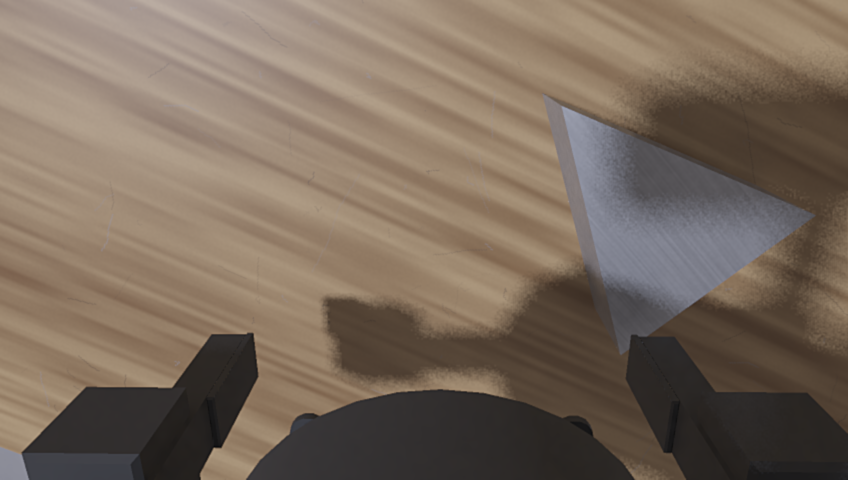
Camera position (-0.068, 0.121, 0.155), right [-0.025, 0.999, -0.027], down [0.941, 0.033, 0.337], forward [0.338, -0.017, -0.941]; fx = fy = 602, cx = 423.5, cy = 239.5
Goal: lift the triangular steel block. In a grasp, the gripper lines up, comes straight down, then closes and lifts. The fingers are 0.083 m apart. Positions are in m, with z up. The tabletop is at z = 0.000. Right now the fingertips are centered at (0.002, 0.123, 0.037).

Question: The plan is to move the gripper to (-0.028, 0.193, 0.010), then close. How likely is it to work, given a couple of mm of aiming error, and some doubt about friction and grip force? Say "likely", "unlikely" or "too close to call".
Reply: likely

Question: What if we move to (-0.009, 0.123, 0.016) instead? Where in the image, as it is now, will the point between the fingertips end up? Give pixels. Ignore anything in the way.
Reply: (442, 272)

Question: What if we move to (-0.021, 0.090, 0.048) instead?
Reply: (271, 275)

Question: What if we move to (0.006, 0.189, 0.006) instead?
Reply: (681, 319)

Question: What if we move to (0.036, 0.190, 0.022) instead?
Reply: (688, 447)

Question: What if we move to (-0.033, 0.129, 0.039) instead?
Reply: (476, 209)

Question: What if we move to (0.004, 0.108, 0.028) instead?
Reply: (376, 342)
